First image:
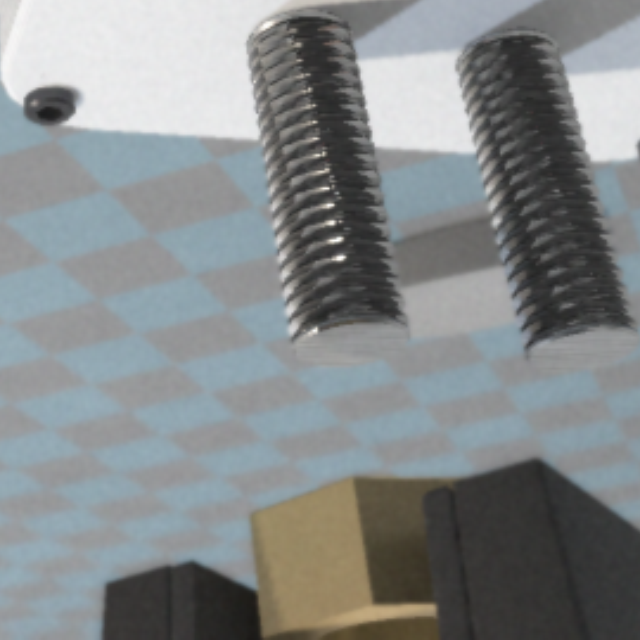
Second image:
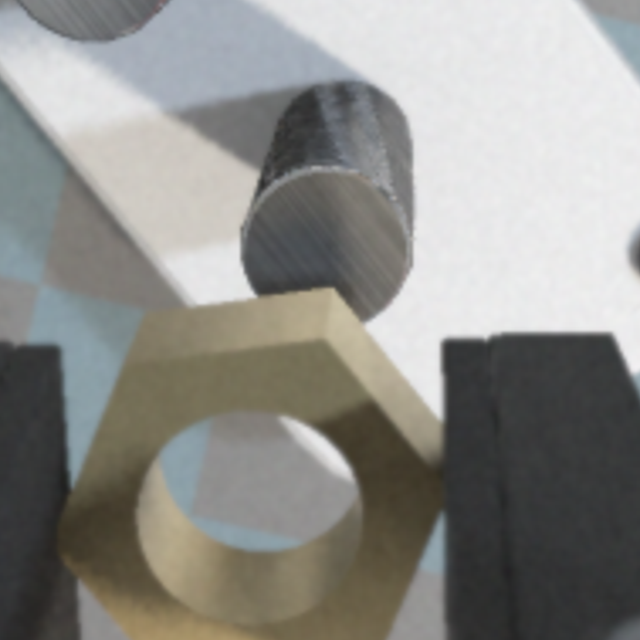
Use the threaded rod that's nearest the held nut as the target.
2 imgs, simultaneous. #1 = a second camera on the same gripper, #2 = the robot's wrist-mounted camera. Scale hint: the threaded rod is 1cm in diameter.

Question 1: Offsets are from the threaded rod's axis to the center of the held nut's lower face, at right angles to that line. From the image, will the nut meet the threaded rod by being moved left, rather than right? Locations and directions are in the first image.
No
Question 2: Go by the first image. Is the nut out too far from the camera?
No
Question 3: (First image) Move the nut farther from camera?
Yes
